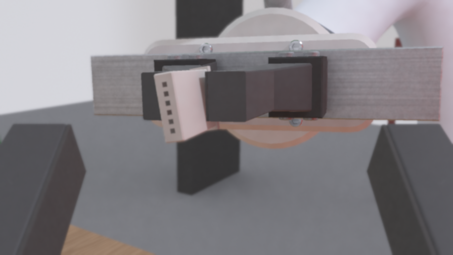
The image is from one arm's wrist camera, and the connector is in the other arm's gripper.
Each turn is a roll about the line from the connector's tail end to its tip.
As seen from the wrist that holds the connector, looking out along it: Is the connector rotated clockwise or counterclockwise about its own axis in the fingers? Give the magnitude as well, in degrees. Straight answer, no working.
clockwise, 8°

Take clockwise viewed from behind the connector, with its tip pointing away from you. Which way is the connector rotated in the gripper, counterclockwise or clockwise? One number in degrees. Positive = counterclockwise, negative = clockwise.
-8

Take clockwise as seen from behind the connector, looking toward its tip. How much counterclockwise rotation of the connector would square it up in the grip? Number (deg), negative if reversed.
8

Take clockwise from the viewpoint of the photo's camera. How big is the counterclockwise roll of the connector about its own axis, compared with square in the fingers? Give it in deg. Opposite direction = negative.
8
